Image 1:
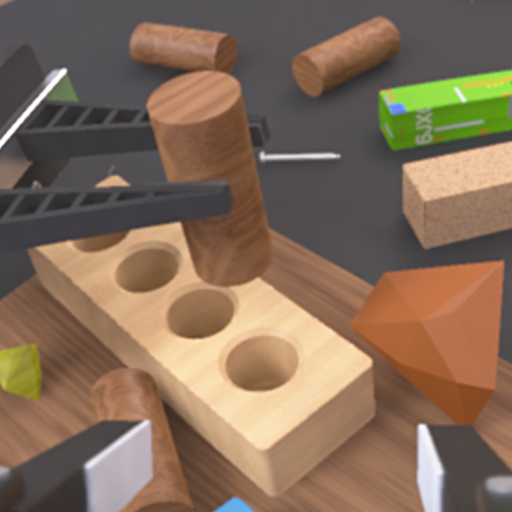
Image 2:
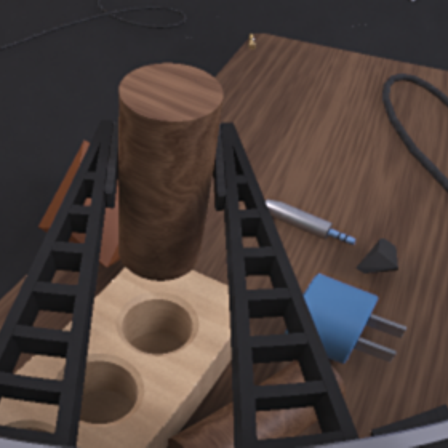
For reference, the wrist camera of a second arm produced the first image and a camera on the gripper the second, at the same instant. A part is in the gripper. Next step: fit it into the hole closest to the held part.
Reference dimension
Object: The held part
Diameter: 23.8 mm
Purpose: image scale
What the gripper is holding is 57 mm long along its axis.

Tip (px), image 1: (233, 257)
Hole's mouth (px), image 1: (261, 358)
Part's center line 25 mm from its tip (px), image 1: (216, 193)
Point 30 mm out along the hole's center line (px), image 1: (248, 295)
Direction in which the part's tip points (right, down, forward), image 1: [0.07, 0.65, 0.76]
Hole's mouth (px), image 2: (157, 322)
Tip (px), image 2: (159, 249)
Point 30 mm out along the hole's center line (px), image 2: (159, 272)
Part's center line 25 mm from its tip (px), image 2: (164, 190)
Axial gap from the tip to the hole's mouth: 44.9 mm
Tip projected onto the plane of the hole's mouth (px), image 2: (157, 329)
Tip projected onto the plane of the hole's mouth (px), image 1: (252, 357)
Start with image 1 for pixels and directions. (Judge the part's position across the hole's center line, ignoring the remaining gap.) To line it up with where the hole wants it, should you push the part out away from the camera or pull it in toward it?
Pull in
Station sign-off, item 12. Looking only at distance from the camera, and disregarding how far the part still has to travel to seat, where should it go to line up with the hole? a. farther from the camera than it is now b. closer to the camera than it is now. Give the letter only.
b
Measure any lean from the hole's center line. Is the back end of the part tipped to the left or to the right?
left
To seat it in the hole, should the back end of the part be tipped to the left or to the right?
right
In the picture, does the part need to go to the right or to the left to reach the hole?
It needs to go to the right.
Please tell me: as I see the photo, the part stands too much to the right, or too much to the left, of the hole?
Too much to the left
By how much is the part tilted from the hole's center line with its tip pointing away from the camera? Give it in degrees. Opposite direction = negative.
+0.9
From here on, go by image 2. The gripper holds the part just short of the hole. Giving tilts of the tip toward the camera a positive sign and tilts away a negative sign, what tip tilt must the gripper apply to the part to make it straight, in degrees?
+1.8°
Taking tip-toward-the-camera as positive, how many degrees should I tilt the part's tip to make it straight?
1.8 degrees
